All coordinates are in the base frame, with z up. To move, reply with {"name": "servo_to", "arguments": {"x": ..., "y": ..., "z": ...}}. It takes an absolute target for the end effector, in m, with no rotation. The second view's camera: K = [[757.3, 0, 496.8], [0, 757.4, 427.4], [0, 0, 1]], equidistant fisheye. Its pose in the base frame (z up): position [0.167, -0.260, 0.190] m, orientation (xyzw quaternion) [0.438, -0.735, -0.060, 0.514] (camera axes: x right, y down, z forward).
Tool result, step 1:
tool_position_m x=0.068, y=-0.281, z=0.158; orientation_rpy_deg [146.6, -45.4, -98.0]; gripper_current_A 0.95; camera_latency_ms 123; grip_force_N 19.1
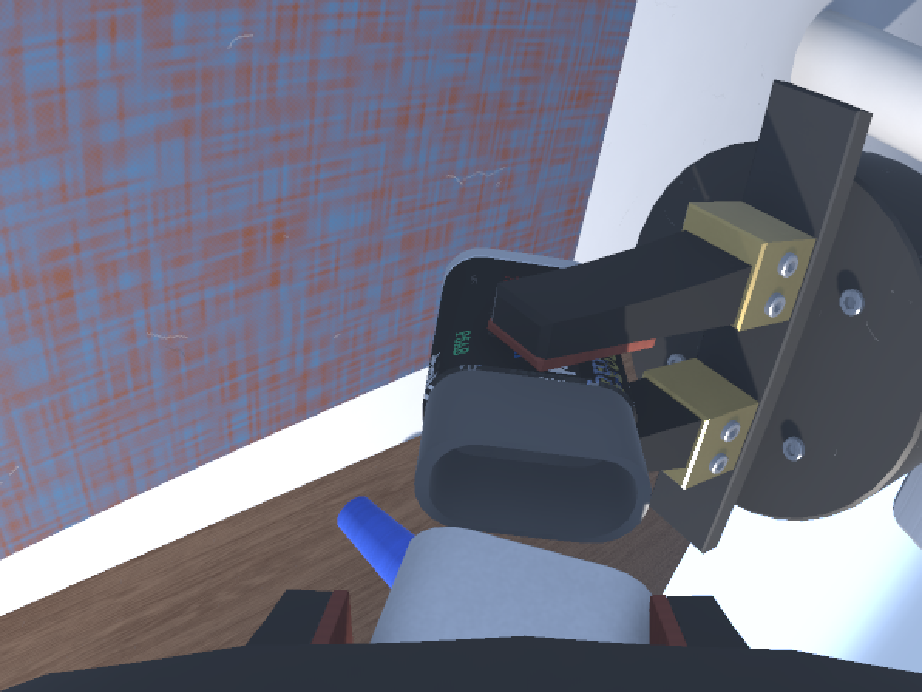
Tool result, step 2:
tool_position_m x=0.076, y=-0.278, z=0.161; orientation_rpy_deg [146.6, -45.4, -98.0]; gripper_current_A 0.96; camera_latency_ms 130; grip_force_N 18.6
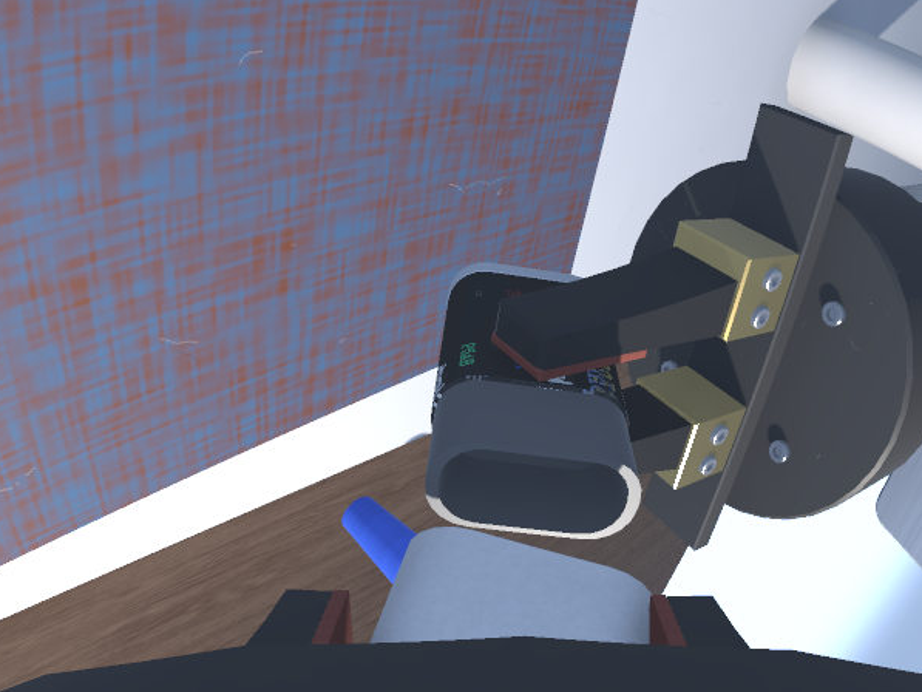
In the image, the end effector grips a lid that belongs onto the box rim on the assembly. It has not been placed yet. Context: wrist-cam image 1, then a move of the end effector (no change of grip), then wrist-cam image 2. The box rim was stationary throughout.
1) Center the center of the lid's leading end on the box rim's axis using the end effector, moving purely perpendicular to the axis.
{"name": "servo_to", "arguments": {"x": 0.080, "y": -0.280, "z": 0.161}}
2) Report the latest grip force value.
18.6 N
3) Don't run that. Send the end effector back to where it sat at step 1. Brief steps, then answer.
Now at x=0.076, y=-0.278, z=0.161
Move by x=-0.008, y=-0.003, z=-0.003
x: 0.076 - 0.008 = 0.068
y: -0.278 - 0.003 = -0.281
z: 0.161 - 0.003 = 0.158
So: {"name": "servo_to", "arguments": {"x": 0.068, "y": -0.281, "z": 0.158}}
